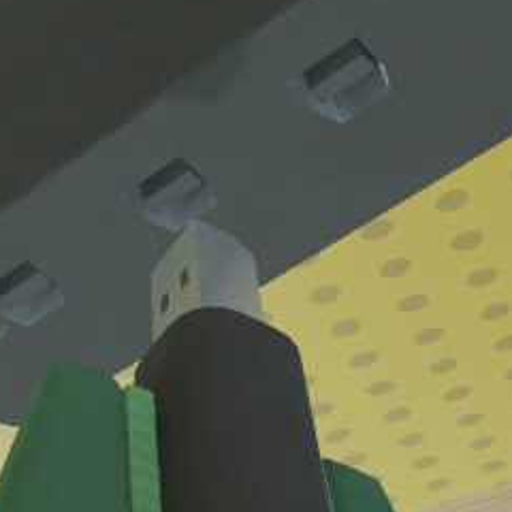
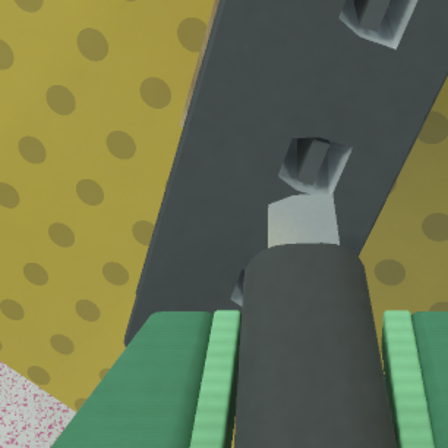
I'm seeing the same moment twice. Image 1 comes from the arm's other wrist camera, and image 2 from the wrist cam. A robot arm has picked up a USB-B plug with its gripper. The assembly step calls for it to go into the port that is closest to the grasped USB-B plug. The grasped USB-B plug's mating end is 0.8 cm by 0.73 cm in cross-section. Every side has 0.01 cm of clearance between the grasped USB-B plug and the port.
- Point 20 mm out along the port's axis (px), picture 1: [189, 362]
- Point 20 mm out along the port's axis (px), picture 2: [315, 266]

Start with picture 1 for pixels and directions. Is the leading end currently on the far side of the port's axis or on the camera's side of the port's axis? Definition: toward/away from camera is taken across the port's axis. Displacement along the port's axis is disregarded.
Camera's side
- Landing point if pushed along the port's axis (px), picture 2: [300, 180]
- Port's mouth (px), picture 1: [172, 197]
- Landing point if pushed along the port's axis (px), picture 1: [195, 190]
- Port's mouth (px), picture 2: [313, 166]
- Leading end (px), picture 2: [300, 222]

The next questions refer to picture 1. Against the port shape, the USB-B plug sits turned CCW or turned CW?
CCW
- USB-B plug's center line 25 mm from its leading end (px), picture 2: [311, 397]
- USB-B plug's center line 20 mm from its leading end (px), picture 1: [224, 453]
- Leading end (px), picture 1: [205, 259]

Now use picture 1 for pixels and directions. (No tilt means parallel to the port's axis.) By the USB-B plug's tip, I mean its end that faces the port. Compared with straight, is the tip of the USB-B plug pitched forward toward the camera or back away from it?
The tip is pitched back away from the camera.

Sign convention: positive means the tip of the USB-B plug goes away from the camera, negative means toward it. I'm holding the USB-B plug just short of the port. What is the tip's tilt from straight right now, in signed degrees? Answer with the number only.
2
